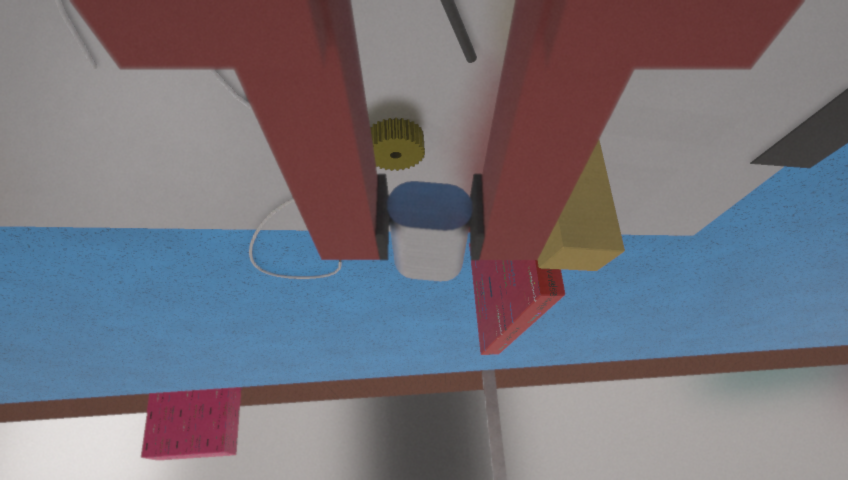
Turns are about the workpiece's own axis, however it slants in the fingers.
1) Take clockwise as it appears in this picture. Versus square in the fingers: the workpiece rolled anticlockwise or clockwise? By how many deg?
5.4 degrees clockwise
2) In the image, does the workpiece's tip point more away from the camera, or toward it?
away
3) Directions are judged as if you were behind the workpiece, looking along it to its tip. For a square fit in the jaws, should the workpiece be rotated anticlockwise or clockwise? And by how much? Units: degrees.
5.4 degrees anticlockwise
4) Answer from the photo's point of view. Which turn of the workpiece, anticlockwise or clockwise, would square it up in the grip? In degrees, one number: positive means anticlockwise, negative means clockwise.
+5.4
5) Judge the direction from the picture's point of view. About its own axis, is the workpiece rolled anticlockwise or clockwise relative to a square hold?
clockwise
